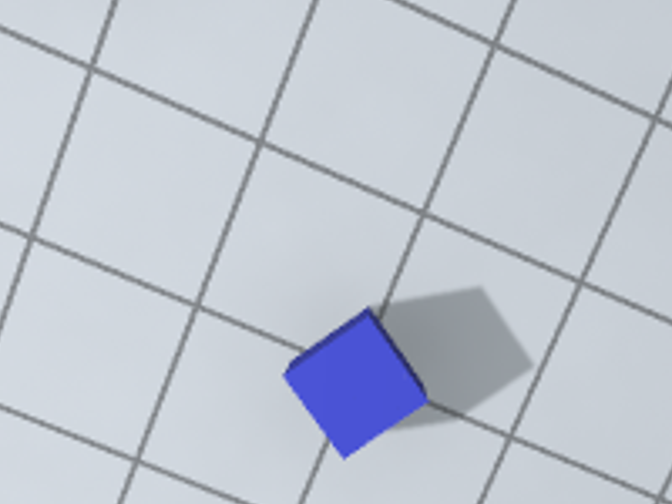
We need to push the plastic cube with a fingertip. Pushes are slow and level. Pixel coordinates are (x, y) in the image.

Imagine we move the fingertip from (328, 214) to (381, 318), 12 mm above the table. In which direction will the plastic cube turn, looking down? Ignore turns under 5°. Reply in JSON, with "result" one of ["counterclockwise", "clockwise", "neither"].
{"result": "clockwise"}
